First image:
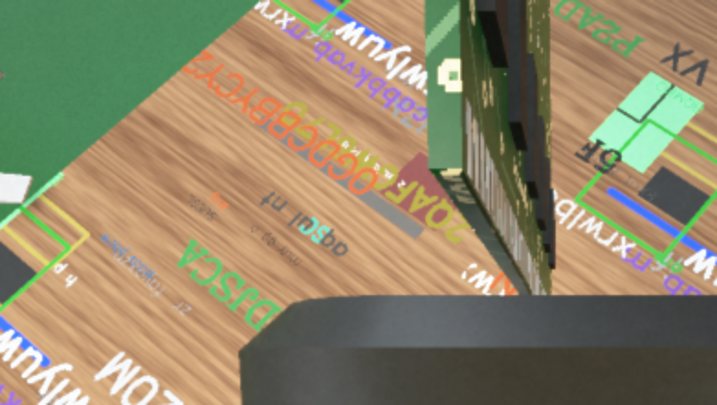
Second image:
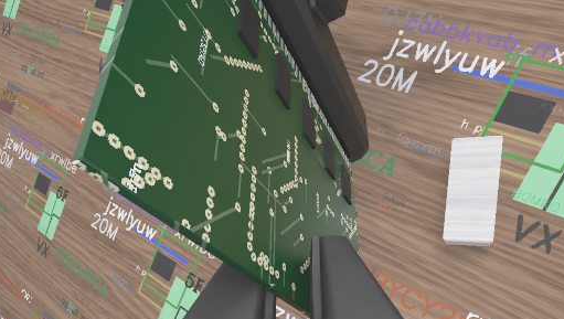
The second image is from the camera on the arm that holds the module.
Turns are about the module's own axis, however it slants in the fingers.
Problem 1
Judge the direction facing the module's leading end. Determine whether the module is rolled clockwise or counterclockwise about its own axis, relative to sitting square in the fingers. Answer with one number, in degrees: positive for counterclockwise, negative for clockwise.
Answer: -27.1

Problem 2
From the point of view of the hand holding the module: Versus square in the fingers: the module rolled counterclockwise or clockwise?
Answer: counterclockwise
